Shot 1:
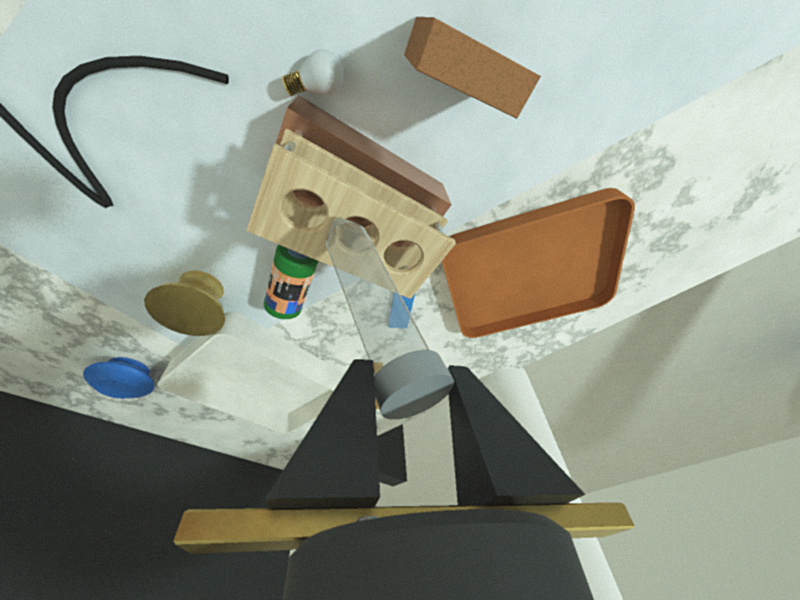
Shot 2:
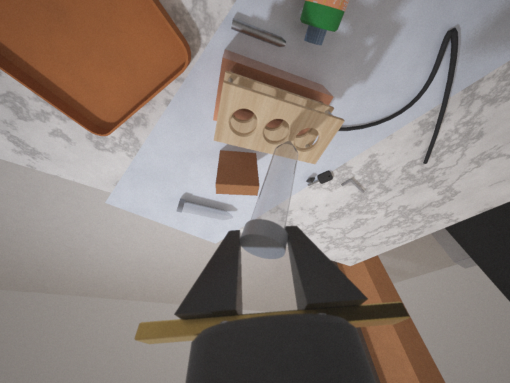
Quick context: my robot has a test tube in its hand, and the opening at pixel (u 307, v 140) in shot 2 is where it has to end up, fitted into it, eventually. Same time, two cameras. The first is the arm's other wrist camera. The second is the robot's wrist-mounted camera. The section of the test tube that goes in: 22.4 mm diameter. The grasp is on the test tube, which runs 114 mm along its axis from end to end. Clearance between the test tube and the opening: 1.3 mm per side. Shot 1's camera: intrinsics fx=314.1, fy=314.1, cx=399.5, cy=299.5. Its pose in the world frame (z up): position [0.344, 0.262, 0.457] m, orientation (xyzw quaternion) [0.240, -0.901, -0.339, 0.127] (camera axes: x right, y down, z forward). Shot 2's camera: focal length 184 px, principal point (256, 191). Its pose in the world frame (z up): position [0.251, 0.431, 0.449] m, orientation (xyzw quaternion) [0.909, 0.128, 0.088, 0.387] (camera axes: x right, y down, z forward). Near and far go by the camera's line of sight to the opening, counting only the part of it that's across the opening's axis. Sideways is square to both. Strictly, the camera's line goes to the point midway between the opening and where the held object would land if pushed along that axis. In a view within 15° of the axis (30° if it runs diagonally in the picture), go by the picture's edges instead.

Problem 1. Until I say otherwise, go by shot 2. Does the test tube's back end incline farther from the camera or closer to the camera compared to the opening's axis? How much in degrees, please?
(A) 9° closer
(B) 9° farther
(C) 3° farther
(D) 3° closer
A
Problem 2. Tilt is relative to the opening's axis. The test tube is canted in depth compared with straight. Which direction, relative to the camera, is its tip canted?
Away from the camera
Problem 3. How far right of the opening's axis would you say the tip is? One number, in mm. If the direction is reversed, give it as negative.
-17
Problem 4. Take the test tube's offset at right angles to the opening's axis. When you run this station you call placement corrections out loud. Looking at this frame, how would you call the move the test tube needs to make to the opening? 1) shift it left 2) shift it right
2
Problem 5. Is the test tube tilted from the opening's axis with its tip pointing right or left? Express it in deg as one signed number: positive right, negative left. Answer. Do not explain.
16
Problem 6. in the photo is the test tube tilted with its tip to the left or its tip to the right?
right
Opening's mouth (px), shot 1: (304, 211)
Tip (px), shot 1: (338, 221)
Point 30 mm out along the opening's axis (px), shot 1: (294, 240)
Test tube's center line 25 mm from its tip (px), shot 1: (349, 246)
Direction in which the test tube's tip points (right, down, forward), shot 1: [-0.36, -0.68, 0.63]
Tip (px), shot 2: (288, 143)
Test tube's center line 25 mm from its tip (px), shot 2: (285, 157)
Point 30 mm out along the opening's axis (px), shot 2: (315, 158)
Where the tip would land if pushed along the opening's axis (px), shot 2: (288, 141)
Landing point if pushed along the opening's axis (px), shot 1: (338, 217)
